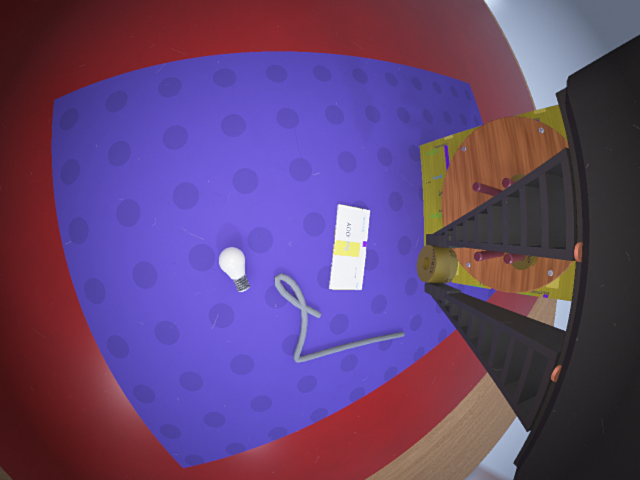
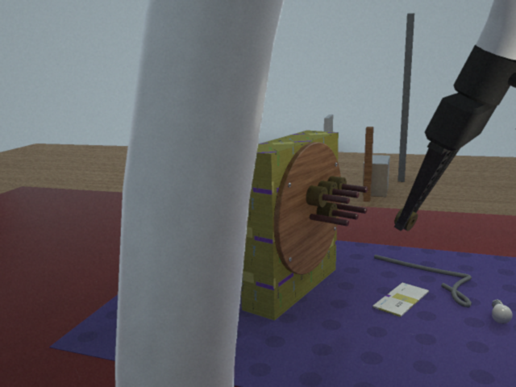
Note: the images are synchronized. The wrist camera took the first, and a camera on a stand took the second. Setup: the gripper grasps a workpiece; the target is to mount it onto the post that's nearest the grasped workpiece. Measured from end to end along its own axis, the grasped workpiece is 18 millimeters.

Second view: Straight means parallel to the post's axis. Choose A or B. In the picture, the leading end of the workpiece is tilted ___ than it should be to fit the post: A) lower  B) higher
B
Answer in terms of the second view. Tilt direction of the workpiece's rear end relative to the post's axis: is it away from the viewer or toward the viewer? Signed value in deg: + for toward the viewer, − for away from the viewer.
2.5
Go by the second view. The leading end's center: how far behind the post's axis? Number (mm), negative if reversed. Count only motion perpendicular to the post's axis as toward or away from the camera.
3.1
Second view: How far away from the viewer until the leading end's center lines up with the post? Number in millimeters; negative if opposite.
-3.1
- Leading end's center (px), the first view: x=447, y=265
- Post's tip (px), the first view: x=477, y=256
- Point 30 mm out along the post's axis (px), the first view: x=457, y=259
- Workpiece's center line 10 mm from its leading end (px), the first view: x=435, y=264
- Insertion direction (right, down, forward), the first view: [0.91, -0.01, 0.42]
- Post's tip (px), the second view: x=366, y=210
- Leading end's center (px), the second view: x=399, y=215
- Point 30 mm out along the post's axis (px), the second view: x=389, y=214
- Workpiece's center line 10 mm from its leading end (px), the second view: x=406, y=219
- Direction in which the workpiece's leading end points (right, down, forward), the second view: [-0.70, -0.46, 0.54]
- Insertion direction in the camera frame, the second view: [-0.83, -0.14, 0.55]
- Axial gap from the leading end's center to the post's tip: 42.4 mm
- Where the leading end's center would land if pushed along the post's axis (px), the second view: x=367, y=210
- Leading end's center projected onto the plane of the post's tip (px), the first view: x=476, y=260
